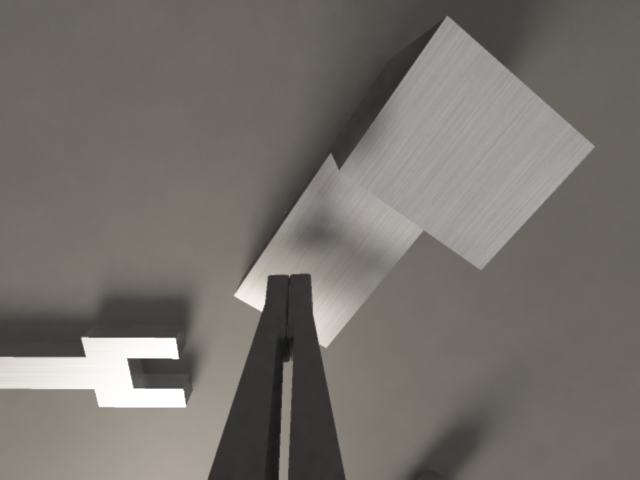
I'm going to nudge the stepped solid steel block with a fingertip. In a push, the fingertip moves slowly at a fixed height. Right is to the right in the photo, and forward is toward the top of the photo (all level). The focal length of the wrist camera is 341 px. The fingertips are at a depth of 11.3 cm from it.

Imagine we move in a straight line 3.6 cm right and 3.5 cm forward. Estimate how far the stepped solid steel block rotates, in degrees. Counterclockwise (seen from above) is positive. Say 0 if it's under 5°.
0

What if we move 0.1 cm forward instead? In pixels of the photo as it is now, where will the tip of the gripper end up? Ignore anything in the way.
[291, 284]

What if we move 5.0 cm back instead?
[294, 405]

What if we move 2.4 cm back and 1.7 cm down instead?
[295, 321]

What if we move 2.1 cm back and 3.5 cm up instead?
[284, 424]

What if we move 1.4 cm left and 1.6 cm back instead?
[251, 328]
